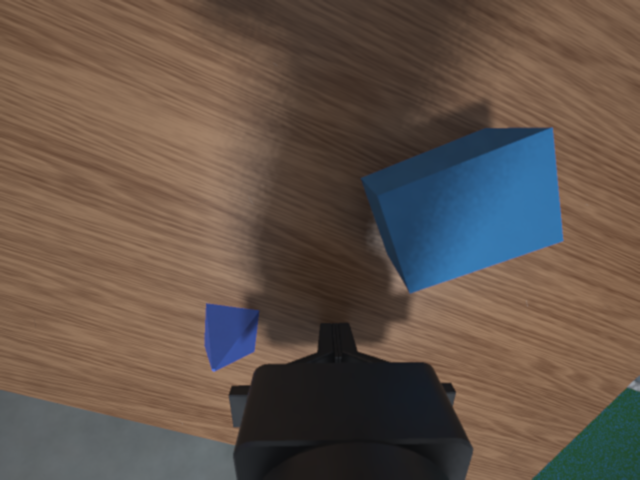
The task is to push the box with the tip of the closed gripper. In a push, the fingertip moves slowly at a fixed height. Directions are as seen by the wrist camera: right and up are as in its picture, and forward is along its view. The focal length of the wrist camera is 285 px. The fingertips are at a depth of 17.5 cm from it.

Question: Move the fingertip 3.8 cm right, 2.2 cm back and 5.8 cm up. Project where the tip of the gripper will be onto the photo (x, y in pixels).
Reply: (406, 235)

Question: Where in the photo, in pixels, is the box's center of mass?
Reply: (450, 205)

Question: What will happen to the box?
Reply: It slides along with almost no turn.
